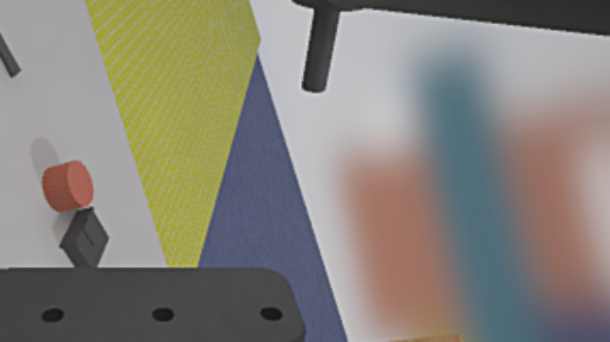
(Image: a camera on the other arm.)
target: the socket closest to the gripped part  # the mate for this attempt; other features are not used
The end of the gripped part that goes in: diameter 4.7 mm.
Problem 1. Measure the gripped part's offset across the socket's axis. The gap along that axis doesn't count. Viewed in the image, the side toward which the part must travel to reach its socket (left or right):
Left
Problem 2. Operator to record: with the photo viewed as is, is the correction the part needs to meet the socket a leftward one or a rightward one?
Leftward
